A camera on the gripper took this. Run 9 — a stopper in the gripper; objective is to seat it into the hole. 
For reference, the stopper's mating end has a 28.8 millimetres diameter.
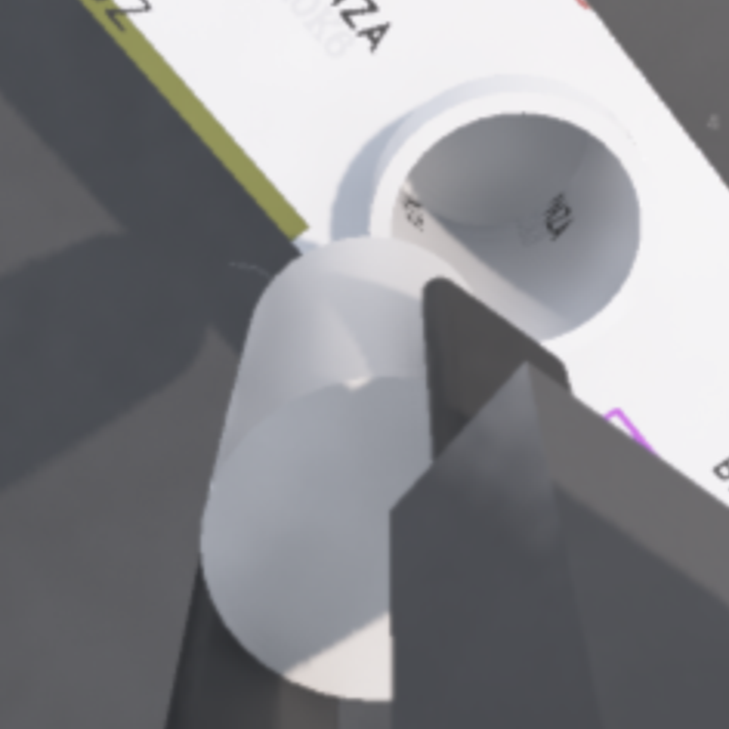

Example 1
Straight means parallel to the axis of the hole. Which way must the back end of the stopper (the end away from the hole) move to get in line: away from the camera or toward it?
Away from the camera
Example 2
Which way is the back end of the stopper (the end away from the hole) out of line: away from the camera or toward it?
Toward it
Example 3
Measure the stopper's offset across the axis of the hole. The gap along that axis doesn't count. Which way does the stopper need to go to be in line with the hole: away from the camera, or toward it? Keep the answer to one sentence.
It needs to go toward the camera.
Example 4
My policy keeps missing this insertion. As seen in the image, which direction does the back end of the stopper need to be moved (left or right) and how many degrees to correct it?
Left, 2.1 degrees
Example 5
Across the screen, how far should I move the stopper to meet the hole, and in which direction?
18.6 mm to the right
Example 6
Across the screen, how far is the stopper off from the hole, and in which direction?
18.6 mm to the left
